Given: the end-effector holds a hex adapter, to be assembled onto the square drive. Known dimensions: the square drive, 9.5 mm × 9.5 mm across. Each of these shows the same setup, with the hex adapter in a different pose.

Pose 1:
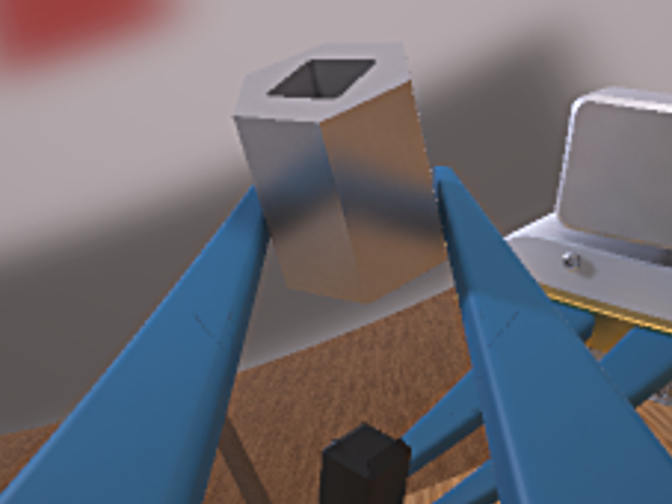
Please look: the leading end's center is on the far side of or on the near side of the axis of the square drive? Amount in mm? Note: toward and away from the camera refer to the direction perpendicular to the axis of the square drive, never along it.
1.9 mm to the far side
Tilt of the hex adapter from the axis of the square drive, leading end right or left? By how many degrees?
14° right

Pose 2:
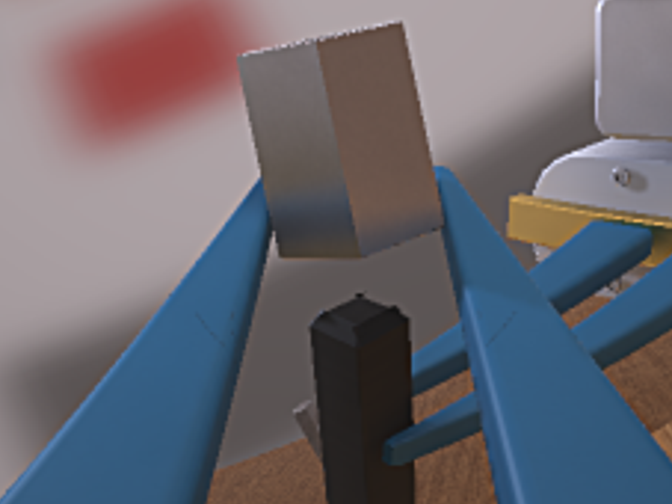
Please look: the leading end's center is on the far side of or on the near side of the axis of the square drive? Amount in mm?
0.7 mm to the far side
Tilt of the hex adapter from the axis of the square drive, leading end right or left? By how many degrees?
7° right

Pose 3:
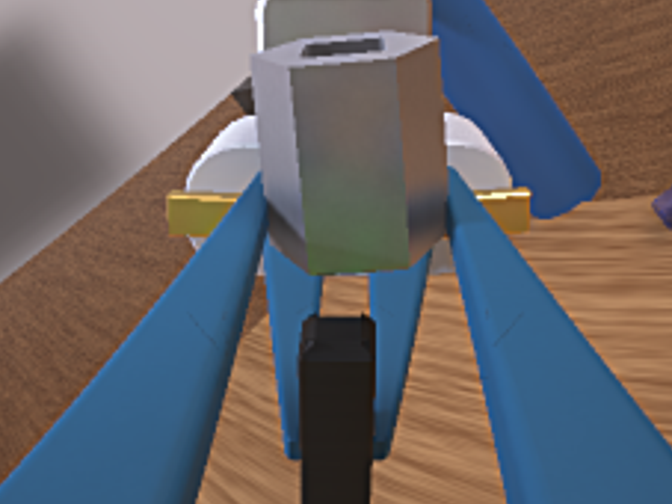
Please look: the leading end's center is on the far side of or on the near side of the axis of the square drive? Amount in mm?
4.6 mm to the far side
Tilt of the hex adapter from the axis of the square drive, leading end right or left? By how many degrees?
4° right

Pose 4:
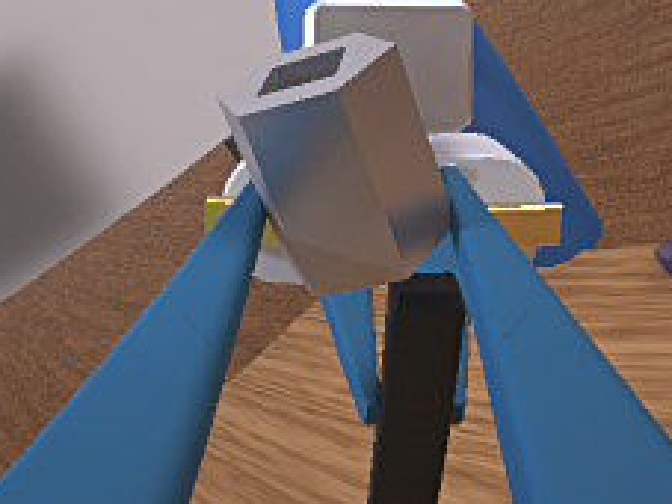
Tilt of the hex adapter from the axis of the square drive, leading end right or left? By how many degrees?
20° right

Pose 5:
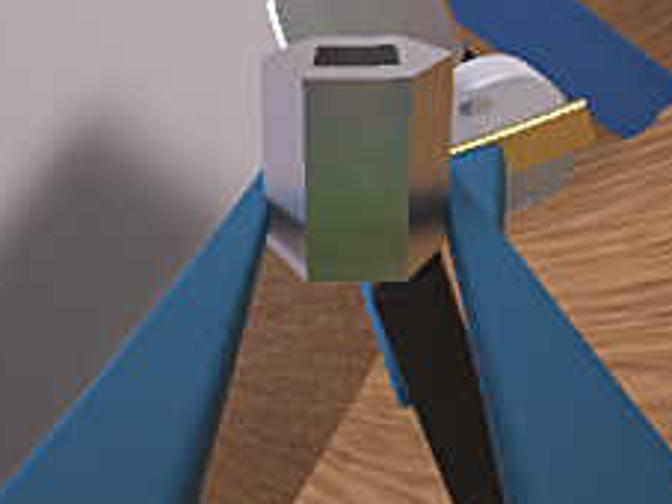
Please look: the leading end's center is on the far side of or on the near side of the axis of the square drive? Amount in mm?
0.8 mm to the far side
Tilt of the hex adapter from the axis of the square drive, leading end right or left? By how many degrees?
18° left

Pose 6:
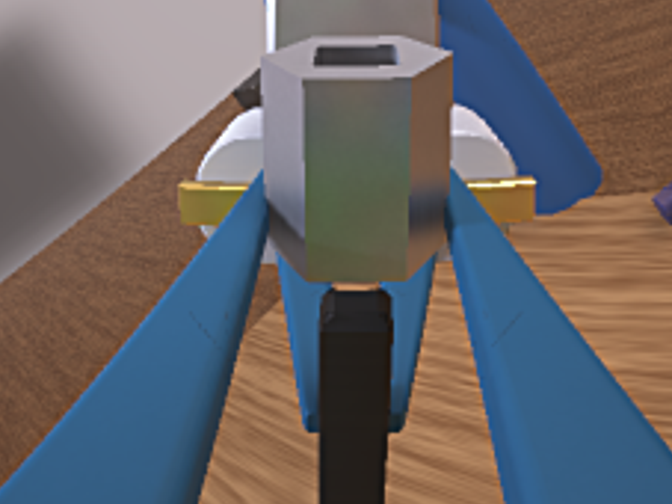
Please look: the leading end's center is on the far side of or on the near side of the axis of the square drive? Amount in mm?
0.0 mm
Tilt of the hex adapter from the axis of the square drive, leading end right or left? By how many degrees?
0°

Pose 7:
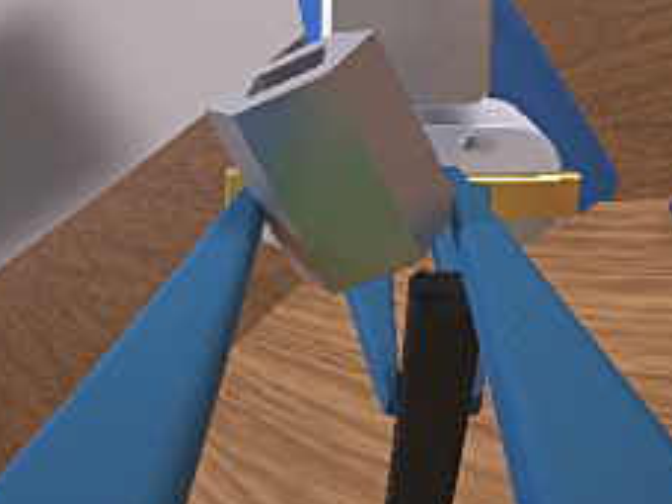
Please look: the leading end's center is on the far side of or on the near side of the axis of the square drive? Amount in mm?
2.5 mm to the near side
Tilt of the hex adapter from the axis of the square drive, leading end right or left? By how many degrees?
27° right

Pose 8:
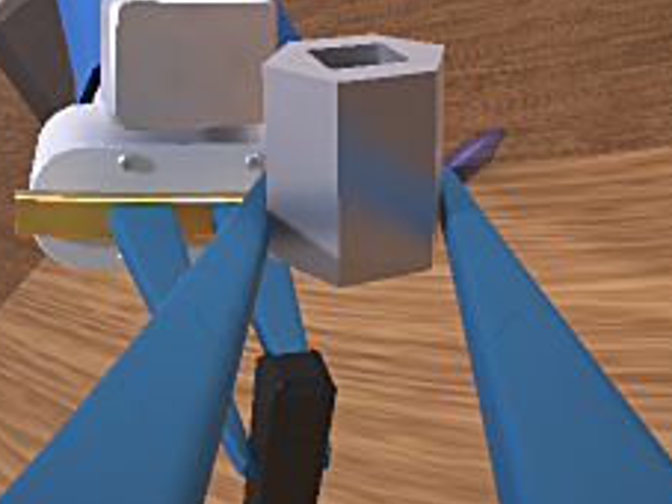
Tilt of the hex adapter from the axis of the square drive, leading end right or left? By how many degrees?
6° right
